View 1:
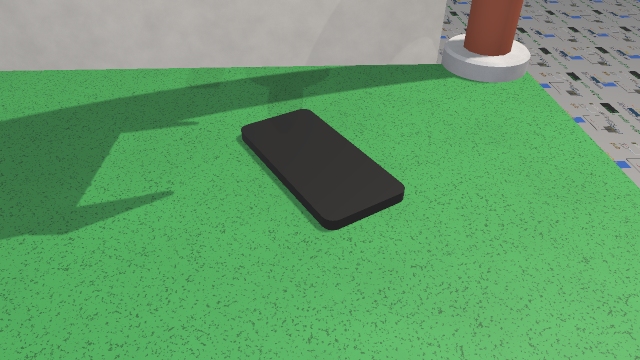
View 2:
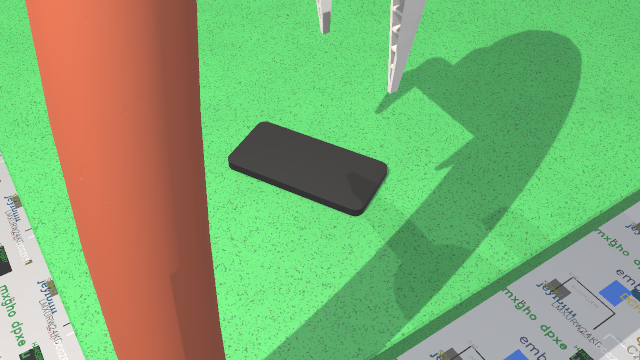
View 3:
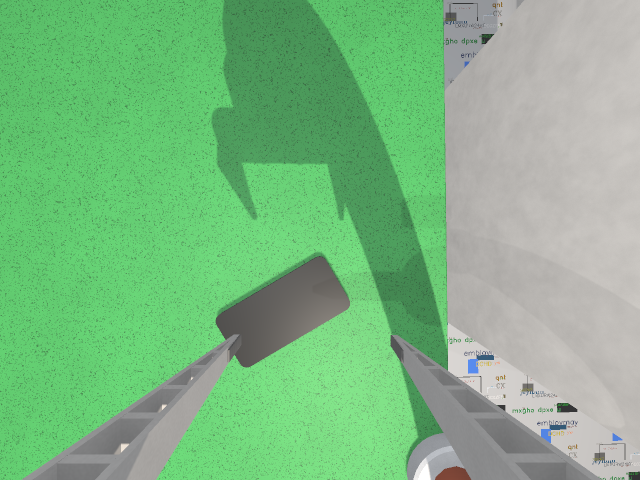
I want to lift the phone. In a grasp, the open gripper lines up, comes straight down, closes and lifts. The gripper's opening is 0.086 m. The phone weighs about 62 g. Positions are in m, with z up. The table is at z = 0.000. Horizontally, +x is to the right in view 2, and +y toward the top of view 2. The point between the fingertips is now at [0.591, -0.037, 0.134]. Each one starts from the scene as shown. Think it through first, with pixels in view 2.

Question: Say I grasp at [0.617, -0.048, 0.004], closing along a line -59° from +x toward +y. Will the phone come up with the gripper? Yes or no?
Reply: Open fingertips: [353, 160] and [409, 219]
Their height above the table: 0.004 m
Way in: a finger hits the phone at [350, 158].
Answer: No

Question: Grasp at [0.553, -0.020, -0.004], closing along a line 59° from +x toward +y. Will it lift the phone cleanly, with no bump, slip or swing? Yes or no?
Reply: Open fingertips: [283, 201] and [332, 146]
Their height above the table: -0.004 m
Way in: a finger hits the table at [285, 200].
Answer: No

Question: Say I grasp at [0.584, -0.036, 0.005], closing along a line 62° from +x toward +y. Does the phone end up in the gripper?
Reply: Open fingertips: [321, 209] and [362, 149]
Their height above the table: 0.005 m
Way in: clear.
The fingers overlap it by 0.003 m from their tips.
Width at the pads: 0.066 m
Once gripped, the pads press on it head-on.
Weight: about 62 g
Center of mass: [307, 165], 0.038 m horizontally from the middle of where it's gripped
The pads can hold that.
Answer: Yes.

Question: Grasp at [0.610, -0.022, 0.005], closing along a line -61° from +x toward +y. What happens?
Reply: Open fingertips: [346, 140] and [396, 196]
Their height above the table: 0.005 m
Way in: clear.
The fingers overlap it by 0.003 m from their tips.
They meet a corner or a slope.
That's too steep for friction to hold.
Answer: It slips out as the fingers close.

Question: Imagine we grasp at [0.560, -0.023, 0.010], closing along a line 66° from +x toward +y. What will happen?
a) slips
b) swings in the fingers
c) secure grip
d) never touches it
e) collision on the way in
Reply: Open fingertips: [296, 195] and [335, 136]
Their height above the table: 0.010 m
Way in: clear.
Between the pads: nothing. They close 0.002 m short of it.
Answer: d
